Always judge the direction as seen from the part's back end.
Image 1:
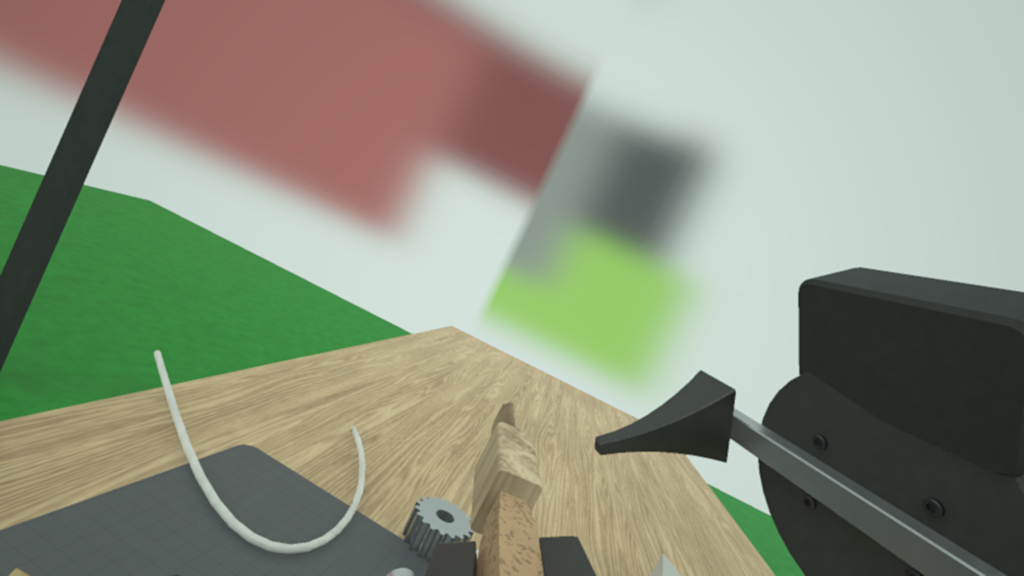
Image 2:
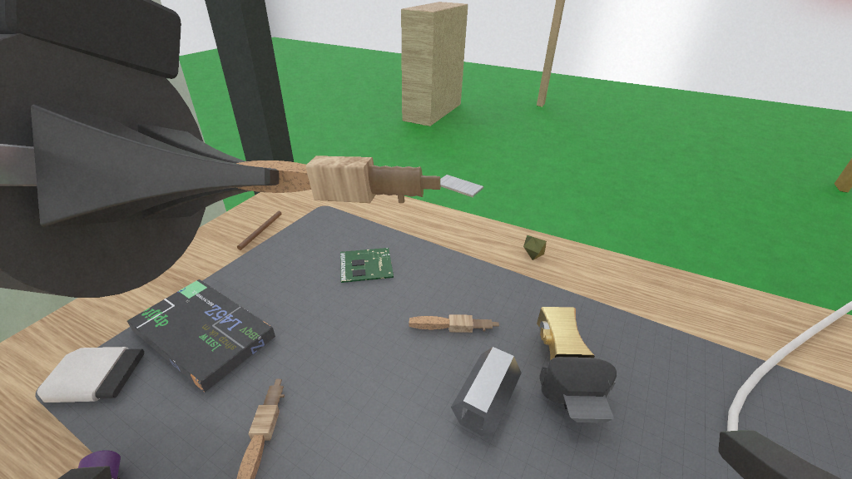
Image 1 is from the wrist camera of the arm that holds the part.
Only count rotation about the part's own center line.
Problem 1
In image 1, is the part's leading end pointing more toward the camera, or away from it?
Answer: Away

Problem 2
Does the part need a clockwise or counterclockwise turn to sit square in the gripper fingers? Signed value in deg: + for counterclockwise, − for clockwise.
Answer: 27.8
